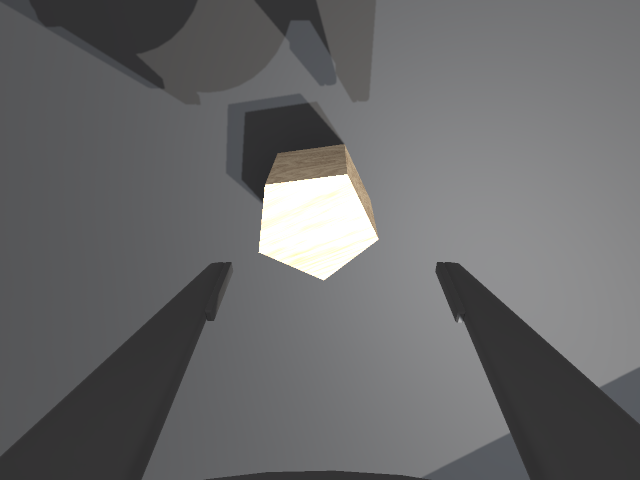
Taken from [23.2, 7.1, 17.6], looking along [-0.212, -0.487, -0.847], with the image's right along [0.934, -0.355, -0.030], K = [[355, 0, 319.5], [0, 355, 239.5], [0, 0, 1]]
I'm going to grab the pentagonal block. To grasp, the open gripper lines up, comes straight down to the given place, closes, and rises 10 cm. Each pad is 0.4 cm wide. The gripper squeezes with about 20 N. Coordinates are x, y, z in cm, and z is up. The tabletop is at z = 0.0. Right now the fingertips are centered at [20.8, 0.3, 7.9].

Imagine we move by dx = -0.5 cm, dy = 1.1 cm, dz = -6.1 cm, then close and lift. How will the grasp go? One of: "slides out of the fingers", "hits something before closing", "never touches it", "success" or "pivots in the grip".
success

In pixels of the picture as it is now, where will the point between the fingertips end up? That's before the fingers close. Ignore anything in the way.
[314, 175]

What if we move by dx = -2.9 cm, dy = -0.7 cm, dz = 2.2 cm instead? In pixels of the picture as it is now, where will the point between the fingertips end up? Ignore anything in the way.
[254, 351]

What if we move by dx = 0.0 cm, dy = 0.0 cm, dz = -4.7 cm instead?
[333, 204]

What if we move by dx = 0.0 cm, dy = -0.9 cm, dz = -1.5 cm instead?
[341, 260]
